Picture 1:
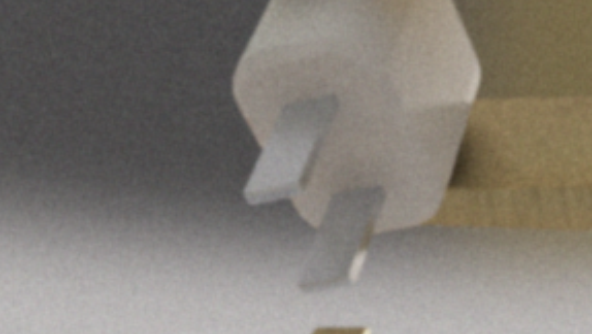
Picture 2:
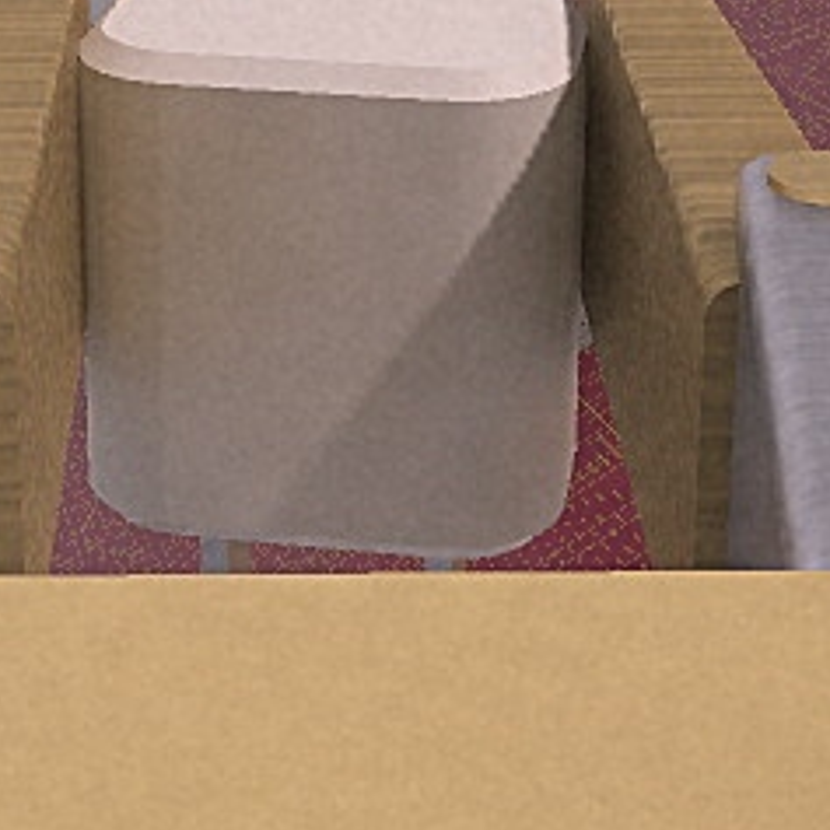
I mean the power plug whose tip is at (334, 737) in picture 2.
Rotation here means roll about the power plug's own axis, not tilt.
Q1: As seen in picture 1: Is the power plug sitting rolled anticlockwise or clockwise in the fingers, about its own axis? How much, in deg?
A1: 11 deg anticlockwise

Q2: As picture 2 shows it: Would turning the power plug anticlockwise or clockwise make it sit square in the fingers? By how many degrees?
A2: 11 deg anticlockwise

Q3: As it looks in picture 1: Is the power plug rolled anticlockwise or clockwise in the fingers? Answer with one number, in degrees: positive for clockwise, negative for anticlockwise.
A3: -11
